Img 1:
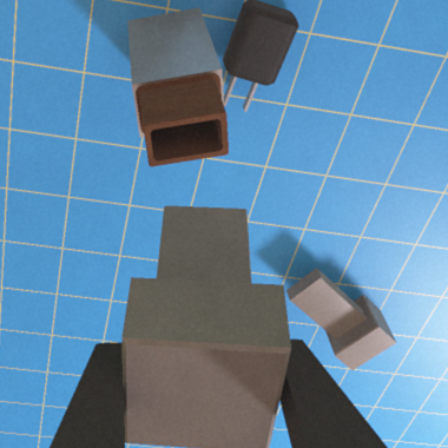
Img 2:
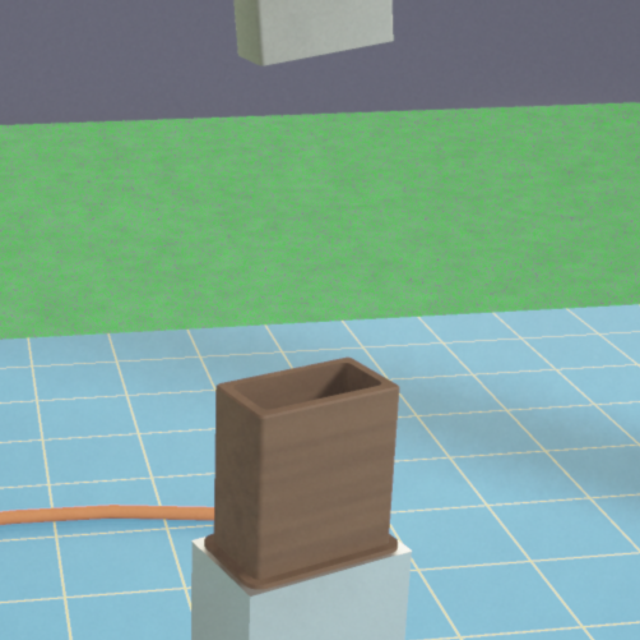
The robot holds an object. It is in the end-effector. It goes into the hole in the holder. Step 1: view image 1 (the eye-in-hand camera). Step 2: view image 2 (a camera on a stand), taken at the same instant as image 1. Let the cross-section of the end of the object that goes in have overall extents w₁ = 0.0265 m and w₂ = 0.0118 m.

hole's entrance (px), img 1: (186, 140)
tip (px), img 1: (204, 222)
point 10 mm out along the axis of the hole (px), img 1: (189, 151)
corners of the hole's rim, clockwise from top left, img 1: (149, 130), (220, 118), (222, 150), (154, 161)
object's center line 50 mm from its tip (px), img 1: (201, 324)
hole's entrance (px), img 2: (307, 385)
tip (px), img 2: (315, 47)
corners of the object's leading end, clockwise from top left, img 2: (236, 54), (365, 30), (395, 40), (261, 66)
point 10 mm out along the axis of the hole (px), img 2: (309, 338)
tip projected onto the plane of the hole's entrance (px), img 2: (301, 381)
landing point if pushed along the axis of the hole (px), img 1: (186, 135)

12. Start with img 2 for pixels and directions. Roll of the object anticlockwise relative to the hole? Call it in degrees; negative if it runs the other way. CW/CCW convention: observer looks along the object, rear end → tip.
-8

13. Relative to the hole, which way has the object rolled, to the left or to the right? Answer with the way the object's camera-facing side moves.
left

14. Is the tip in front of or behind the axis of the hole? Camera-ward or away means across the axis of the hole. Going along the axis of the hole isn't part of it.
behind

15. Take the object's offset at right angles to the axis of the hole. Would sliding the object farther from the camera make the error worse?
Yes

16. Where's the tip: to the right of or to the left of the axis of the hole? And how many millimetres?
left, 1 mm

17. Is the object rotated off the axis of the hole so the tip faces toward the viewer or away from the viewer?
away

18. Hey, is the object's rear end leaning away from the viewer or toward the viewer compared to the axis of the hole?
toward
